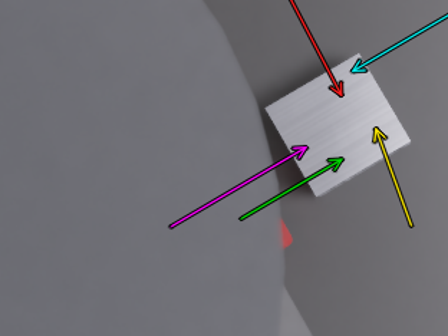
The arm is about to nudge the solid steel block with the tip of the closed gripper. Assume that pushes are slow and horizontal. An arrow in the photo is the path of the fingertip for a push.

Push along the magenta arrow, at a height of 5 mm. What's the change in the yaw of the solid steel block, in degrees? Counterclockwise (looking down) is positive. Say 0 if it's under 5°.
0
